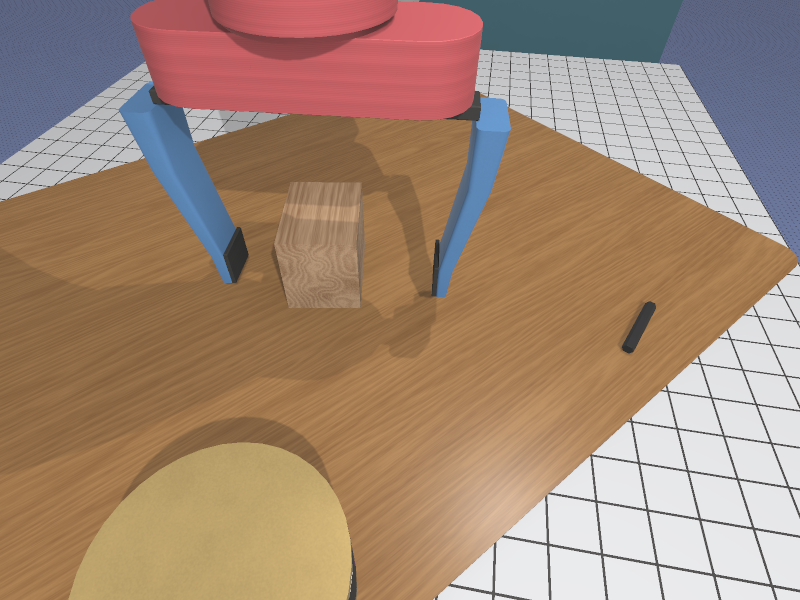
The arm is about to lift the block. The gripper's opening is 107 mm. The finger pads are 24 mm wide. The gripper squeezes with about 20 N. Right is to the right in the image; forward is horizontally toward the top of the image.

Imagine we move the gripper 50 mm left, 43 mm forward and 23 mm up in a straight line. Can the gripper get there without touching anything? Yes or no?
No
